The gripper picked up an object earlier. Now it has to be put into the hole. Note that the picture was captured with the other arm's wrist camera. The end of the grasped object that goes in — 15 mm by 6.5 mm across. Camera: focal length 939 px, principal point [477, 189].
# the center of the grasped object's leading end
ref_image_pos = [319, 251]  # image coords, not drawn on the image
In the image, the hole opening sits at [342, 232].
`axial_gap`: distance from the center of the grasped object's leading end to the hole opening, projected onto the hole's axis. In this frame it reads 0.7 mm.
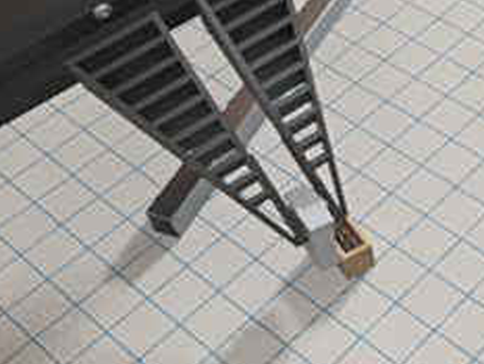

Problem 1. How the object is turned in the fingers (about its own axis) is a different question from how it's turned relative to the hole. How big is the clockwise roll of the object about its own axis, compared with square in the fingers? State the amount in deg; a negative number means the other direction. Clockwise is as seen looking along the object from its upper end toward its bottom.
0

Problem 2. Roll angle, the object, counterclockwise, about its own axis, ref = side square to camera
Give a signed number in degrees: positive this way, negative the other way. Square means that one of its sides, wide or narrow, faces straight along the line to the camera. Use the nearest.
+17

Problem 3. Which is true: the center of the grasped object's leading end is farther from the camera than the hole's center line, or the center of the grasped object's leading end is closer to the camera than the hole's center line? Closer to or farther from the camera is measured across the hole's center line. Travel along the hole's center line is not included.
closer

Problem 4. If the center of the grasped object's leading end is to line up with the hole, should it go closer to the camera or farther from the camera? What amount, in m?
farther, 0.005 m

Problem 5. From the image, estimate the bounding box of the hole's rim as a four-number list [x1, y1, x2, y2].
[320, 210, 365, 254]

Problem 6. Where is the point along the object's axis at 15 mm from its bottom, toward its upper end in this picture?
[310, 217]

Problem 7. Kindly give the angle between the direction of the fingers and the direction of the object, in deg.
57°

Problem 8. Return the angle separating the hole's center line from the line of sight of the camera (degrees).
39°

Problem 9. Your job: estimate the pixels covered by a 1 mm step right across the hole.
3.4

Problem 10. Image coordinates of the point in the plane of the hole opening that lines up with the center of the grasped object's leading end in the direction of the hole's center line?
[319, 252]

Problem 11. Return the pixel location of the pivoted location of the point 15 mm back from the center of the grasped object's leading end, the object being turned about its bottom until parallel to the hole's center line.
[310, 219]

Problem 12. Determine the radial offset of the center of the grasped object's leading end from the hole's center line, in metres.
0.009 m
